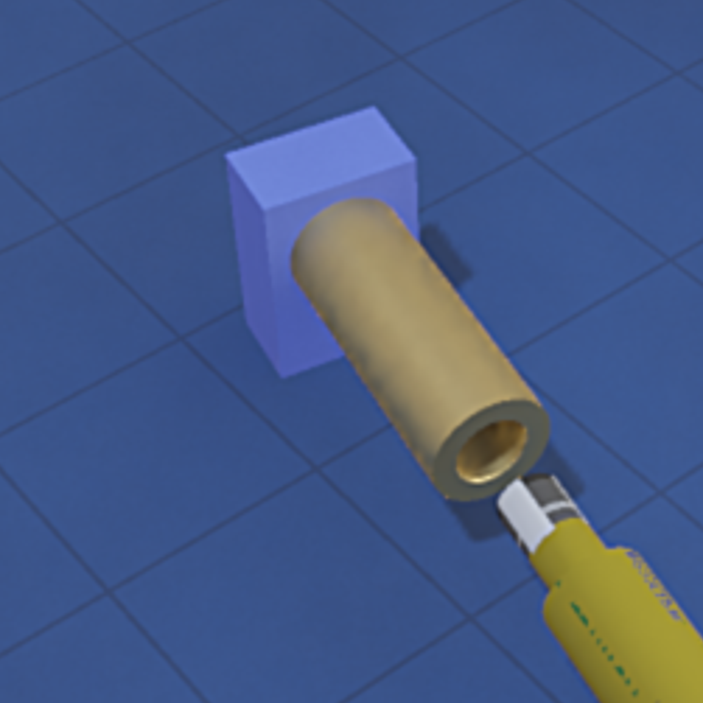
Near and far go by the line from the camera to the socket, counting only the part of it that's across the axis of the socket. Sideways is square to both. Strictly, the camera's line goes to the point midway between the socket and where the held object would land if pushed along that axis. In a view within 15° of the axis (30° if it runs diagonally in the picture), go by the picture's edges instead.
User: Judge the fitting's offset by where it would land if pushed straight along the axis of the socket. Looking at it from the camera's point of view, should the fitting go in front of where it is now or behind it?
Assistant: front
